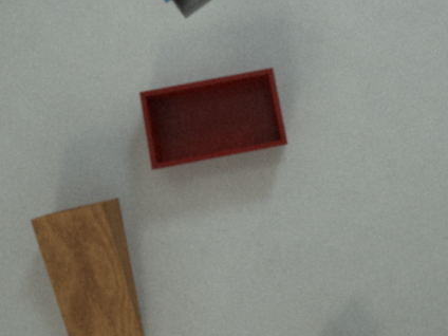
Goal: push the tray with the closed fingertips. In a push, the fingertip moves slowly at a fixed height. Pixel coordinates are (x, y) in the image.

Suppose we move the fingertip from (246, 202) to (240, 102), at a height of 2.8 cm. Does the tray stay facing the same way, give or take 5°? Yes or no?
No
